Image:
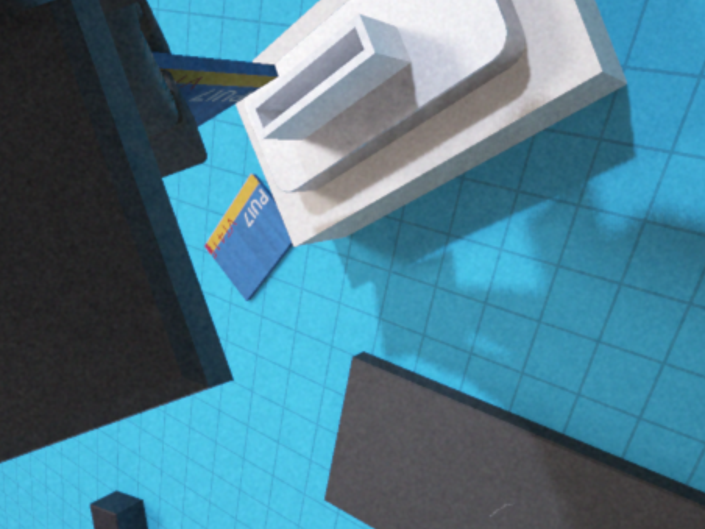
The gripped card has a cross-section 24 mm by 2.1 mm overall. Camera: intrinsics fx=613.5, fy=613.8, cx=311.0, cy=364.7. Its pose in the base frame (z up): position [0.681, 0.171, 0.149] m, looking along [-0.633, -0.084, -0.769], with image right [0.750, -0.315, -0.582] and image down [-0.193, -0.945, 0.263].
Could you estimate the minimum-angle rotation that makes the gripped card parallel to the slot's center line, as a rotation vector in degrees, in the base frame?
[-3, 0, 0]
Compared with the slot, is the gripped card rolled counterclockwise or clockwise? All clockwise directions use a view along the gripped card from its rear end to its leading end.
Clockwise
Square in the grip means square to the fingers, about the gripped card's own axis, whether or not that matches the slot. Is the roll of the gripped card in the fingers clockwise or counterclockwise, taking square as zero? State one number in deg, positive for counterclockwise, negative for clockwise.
-6
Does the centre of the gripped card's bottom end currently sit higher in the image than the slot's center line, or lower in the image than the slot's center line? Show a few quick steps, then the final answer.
Leading end at [229, 101], slot at [305, 81]
Gap along the axis ≈ 12.5 mm
Pushed straight in, it lands at [273, 105]
Its miss has a component of 28.1 px toward the bottom of the picture
Scale that way ≈ 5.73 px/mm
Offset = 28.1 / 5.73 = 4.9 mm
Answer: Lower
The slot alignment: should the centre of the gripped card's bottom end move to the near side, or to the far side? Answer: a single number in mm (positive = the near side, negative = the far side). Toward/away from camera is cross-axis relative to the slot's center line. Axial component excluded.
7.3
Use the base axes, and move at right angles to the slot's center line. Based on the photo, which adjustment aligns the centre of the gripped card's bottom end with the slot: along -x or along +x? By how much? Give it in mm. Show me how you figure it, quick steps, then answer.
Move toward the bottom of the picture ≈ -4.9 mm, along [-0.51, -0.86, 0.00]
Move to the far side ≈ -7.3 mm, along [-0.86, 0.51, 0.00]
x: -4.9 × -0.51 + -7.3 × -0.86 = 8.8 mm
Answer: +x, 8.8 mm
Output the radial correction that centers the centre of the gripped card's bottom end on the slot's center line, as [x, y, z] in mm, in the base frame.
[8.8, 0.5, 0.0]
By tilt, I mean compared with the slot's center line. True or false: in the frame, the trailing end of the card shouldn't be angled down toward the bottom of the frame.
True
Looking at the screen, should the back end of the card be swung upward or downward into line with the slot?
upward
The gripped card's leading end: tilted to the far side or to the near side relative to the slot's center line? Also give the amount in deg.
Far side, 2°
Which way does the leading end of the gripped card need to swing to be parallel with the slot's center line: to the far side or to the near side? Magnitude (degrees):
Near side, 2°
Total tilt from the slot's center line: 3°
